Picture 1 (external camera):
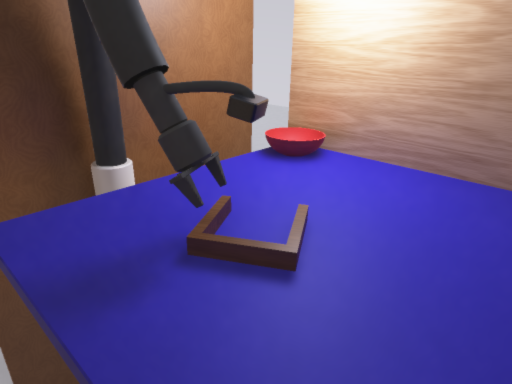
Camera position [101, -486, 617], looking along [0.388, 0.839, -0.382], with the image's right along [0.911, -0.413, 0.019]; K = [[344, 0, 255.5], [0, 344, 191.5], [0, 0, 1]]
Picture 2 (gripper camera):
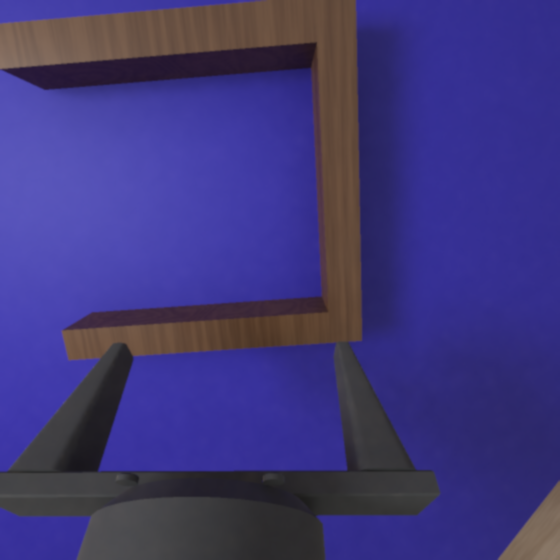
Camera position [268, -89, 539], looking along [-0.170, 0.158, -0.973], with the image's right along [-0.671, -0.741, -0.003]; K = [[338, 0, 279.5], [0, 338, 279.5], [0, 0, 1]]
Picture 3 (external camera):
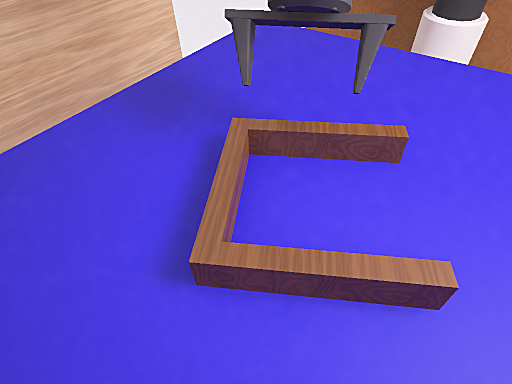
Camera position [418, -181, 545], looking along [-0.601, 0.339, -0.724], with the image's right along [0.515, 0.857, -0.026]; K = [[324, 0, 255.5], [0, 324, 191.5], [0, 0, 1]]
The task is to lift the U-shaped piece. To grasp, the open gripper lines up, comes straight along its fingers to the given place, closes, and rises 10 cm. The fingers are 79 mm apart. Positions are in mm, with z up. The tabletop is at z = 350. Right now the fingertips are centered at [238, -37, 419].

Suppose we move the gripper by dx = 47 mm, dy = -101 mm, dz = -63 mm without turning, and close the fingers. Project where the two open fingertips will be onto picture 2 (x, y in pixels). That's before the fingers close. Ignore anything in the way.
[251, 104] and [410, 103]

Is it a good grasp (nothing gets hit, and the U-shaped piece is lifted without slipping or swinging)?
Yes

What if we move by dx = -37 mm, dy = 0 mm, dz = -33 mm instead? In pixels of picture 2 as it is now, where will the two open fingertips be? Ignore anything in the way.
[214, 372] and [372, 371]
